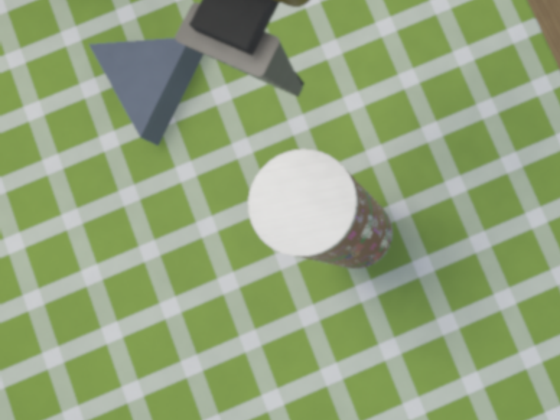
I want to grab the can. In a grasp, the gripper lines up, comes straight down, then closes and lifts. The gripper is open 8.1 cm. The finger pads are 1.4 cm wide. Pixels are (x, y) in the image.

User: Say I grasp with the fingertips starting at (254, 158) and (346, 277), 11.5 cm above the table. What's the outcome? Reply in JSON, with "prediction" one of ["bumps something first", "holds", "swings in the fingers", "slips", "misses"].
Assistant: {"prediction": "holds"}
